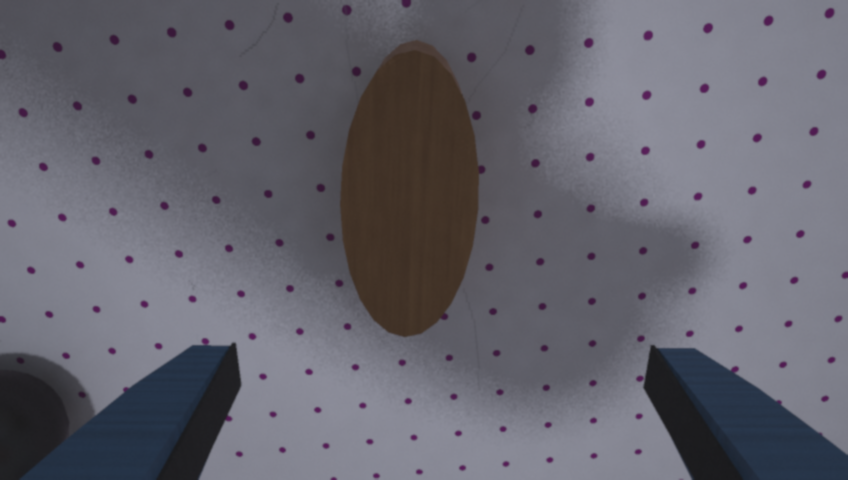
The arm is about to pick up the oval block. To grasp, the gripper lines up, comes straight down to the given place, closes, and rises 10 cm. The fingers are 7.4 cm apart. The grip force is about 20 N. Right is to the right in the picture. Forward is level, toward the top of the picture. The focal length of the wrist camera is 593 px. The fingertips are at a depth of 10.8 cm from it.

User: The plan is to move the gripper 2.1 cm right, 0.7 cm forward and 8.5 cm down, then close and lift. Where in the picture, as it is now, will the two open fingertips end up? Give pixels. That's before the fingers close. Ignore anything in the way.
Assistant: (383, 186) and (621, 187)

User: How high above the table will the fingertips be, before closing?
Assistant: 1.7 cm

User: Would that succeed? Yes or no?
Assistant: No
